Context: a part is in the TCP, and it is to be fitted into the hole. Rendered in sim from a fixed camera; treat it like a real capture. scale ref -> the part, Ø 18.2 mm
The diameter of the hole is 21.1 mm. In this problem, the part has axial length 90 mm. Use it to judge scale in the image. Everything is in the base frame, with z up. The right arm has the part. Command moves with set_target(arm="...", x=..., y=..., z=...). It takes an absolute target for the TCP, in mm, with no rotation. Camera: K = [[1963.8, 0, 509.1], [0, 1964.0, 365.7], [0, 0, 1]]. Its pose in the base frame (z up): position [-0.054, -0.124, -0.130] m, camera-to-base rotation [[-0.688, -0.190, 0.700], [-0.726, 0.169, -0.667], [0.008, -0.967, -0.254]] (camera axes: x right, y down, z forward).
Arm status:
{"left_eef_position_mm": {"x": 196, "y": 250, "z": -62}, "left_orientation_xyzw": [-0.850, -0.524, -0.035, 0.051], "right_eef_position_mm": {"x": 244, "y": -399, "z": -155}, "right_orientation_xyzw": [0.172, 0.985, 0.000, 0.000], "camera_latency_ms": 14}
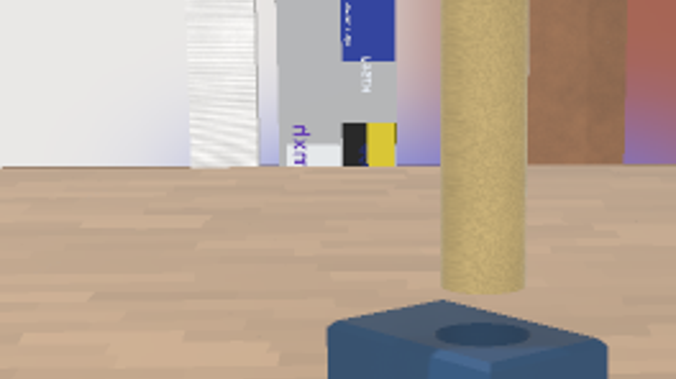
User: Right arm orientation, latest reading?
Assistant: [0.172, 0.985, 0.000, 0.000]

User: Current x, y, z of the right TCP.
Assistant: {"x": 244, "y": -399, "z": -155}
